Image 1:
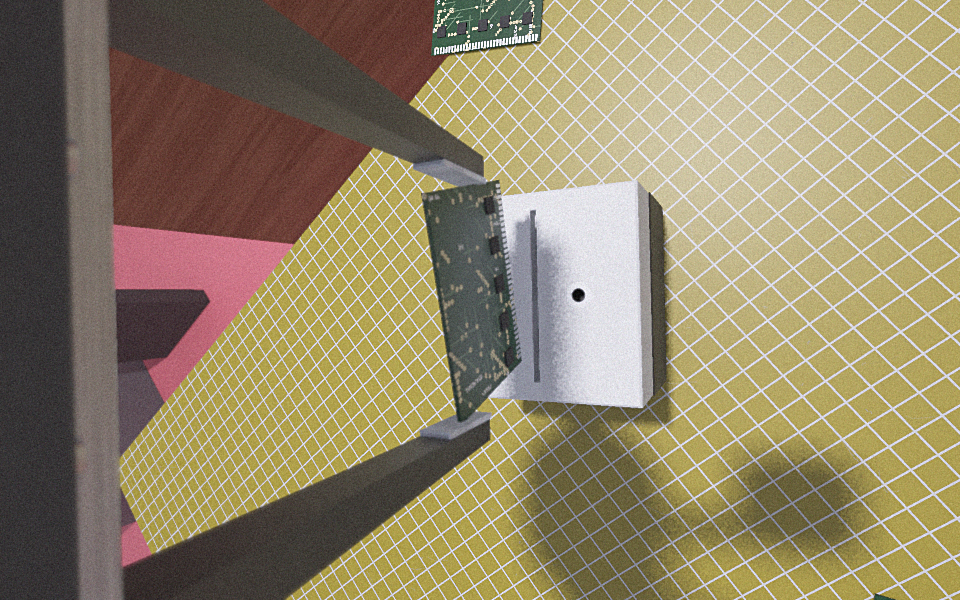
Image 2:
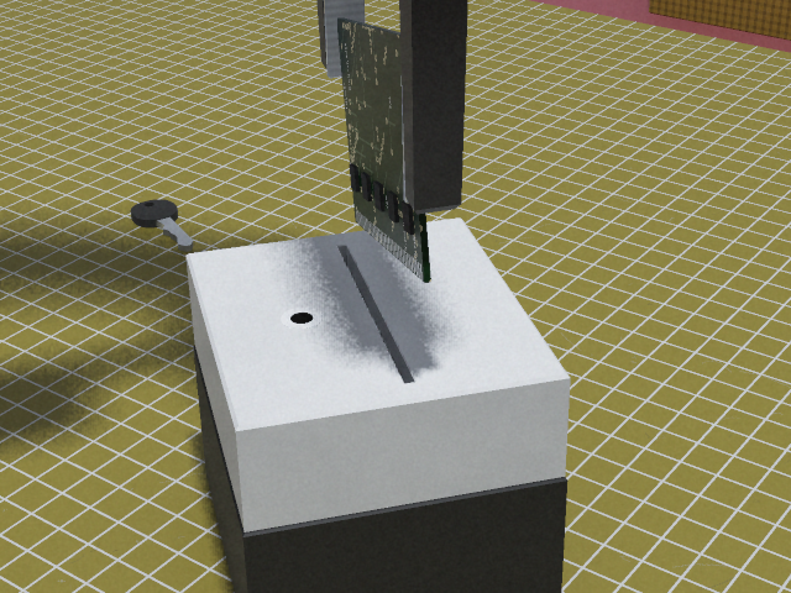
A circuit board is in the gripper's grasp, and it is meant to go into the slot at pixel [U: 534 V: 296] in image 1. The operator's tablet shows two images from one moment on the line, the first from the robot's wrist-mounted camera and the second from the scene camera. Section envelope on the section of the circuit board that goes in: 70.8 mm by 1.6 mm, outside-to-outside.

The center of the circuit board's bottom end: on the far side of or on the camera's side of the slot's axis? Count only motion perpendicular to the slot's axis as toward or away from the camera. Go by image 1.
Far side

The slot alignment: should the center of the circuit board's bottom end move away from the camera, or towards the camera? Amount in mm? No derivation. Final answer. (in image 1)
Towards, 3 mm

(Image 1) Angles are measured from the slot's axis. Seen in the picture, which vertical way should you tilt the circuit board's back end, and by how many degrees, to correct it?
Up, 15°

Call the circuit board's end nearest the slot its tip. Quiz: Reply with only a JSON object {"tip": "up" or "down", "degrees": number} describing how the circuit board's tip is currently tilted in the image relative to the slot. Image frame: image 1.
{"tip": "up", "degrees": 15}

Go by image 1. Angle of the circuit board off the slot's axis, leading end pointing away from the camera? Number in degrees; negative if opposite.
1

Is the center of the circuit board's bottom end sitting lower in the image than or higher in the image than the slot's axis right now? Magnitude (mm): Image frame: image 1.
Higher, 9 mm

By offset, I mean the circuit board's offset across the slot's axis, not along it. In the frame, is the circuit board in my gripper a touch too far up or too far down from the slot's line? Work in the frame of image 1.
up
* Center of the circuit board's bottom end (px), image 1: [509, 274]
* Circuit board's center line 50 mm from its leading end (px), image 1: [448, 311]
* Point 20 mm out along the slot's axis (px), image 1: [516, 296]
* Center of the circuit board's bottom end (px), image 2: [389, 249]
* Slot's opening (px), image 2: [373, 307]
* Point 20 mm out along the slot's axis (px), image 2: [371, 238]
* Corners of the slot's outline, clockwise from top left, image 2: [337, 246], [347, 245], [414, 380], [404, 381]
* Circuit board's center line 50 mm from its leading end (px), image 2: [371, 41]
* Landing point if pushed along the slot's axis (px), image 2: [391, 323]
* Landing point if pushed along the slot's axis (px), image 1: [528, 275]

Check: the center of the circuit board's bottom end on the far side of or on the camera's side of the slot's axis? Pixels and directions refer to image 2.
Camera's side
